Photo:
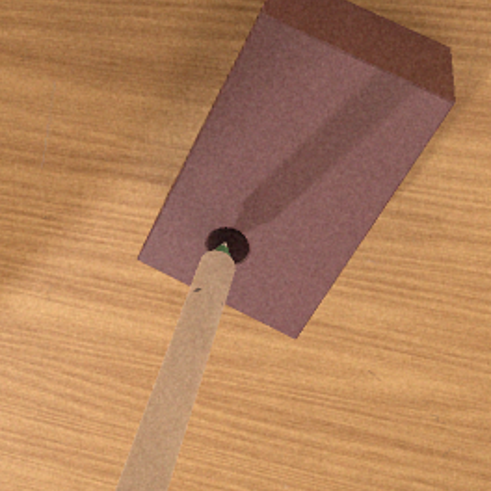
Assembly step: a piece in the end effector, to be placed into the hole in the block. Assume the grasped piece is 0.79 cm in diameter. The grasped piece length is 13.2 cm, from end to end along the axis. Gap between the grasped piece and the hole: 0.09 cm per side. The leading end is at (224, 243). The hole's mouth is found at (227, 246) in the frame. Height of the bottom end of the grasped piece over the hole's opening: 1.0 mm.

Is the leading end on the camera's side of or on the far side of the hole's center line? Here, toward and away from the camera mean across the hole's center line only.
camera's side
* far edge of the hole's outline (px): (222, 263)
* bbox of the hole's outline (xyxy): [206, 228, 248, 264]
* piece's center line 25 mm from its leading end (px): (204, 305)
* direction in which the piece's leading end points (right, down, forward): [0.33, -0.44, 0.84]
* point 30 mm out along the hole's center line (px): (202, 321)
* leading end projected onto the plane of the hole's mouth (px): (225, 241)
